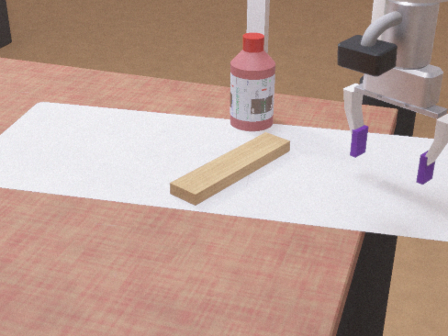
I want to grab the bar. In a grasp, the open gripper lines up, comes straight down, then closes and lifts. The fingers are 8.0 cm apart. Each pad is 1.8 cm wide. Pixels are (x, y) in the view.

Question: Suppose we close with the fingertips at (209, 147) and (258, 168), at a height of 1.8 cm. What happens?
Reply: The fingers miss it, and close on air.
